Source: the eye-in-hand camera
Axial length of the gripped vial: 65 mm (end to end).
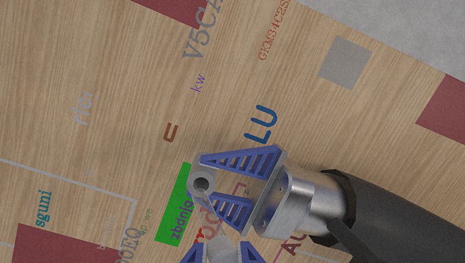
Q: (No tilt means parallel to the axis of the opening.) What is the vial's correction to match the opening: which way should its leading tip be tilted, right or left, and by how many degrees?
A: Right, 15.1 degrees
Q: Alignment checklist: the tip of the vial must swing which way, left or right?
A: right
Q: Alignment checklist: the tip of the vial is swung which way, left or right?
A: left
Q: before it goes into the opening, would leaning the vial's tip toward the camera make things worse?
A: no
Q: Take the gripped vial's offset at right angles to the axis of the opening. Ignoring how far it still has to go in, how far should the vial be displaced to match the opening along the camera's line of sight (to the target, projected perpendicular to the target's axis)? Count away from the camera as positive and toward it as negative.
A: -3 mm
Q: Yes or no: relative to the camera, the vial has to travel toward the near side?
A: Yes
